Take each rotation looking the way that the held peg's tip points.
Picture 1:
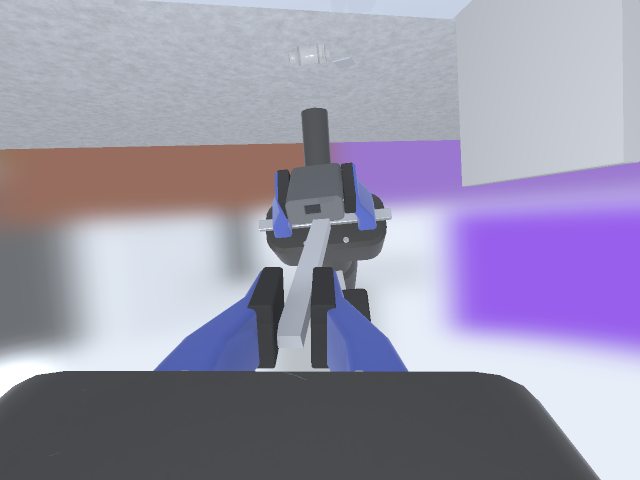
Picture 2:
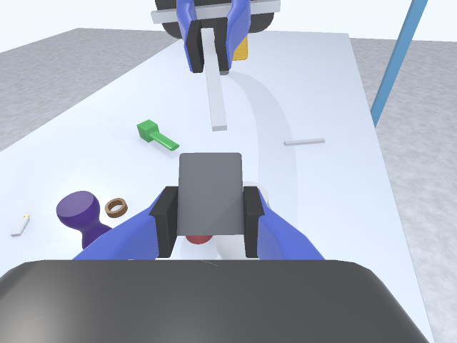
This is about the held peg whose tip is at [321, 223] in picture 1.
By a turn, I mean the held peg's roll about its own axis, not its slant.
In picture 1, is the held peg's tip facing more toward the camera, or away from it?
Away
